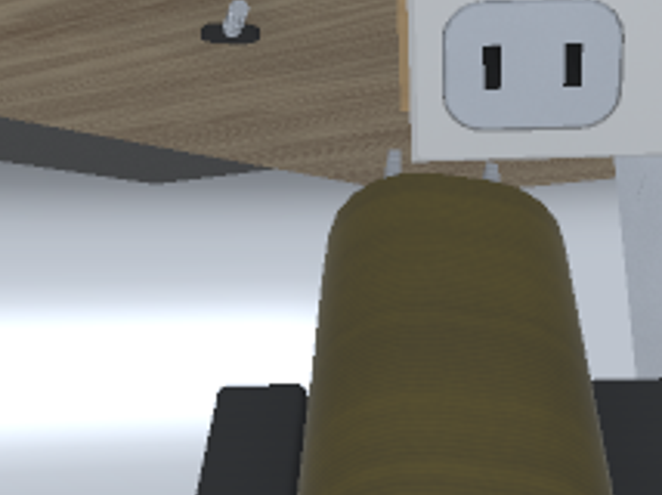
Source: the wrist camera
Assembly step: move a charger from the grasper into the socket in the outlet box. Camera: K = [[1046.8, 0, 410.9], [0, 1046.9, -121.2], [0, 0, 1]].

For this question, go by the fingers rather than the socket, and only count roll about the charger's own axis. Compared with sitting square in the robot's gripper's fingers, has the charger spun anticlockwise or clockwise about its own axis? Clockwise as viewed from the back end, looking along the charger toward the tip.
Clockwise
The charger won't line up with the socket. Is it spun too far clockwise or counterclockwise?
It's spun 10° too far clockwise.
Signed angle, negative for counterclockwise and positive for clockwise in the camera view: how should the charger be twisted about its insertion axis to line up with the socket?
-10°
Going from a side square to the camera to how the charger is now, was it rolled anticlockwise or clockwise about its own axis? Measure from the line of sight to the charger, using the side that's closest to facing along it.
Clockwise
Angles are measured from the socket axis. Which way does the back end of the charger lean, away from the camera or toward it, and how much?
Away from the camera, 4 degrees.
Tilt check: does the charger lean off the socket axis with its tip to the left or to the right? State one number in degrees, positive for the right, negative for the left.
+1
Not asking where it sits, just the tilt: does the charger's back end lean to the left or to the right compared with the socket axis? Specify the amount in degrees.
1 degree left
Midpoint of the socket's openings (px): (532, 66)
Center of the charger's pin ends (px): (439, 174)
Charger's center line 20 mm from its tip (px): (443, 286)
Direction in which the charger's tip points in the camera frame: [0.00, -0.37, 0.93]
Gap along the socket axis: 29.1 mm
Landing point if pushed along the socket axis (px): (433, 68)
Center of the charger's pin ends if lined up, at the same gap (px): (559, 171)
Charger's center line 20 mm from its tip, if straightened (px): (445, 276)
